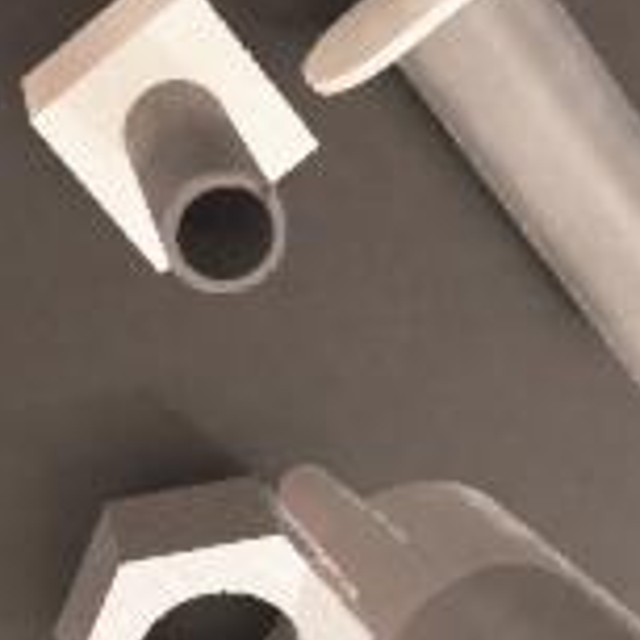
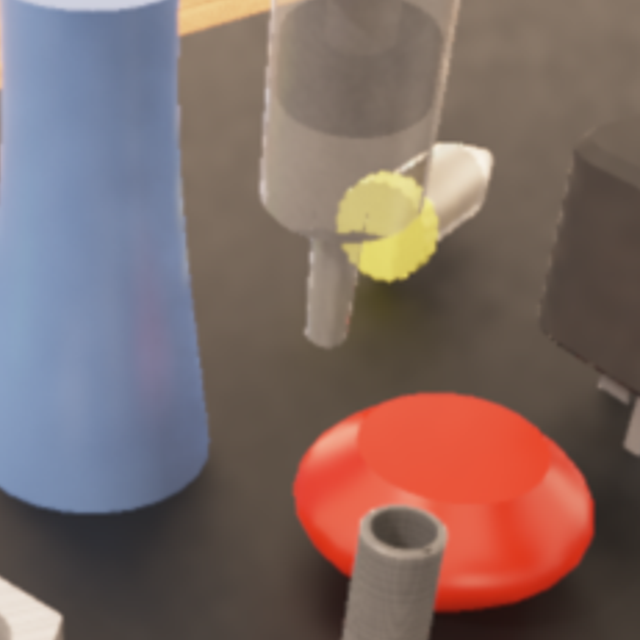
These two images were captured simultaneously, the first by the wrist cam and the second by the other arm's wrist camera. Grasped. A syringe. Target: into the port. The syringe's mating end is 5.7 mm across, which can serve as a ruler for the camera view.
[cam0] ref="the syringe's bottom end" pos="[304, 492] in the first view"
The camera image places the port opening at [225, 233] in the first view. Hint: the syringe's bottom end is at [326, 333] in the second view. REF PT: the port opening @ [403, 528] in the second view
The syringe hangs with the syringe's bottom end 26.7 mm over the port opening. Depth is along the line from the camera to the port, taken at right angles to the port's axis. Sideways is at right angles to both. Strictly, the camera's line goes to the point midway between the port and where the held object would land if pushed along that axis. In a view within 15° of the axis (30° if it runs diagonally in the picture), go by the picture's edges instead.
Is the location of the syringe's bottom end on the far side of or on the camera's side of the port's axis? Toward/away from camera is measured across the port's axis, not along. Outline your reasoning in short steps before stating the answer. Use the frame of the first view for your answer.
The first view: tip at [304, 492], port at [225, 233]
The second view: tip at [326, 333], port at [403, 528]
Let g be the gap along the axis, d the offset away from the first view's camera, and s the offset to the right in the first view
s ≈ -3.0 mm
In the first view it looks 20.3 mm out along the axis: 0.33 g + 0.94 d + 0.03 s = 20.3
In the second view it looks 20.7 mm out along the axis: 0.8 g - 0.19 d - 0.57 s = 20.7
Solving: g = 26.7 mm, d = 12.3 mm
Answer: far side

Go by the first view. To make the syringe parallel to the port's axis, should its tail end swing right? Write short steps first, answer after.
Tip at [304, 492]
20 mm back along its center line: [415, 601]
If it were straight, that would be at [359, 617]
The difference has a component of 57.6 px right
At about 14.87 px/mm, that's 57.6 / 14.87 = 3.9 mm
Its tail end leans asin(3.9 / 20) = 11° that way, so its tip points left
Answer: no

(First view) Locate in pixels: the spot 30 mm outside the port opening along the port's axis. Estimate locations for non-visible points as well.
[287, 358]

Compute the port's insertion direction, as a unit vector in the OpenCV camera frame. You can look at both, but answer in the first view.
[-0.13, -0.42, 0.90]

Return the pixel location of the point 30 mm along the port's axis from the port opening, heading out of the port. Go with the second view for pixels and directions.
[440, 318]

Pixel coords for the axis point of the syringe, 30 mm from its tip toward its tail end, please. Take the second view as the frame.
[353, 102]

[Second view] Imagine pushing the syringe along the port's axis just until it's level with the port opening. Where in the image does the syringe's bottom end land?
[305, 518]

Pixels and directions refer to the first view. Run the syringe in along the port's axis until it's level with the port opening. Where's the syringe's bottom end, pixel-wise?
[249, 365]
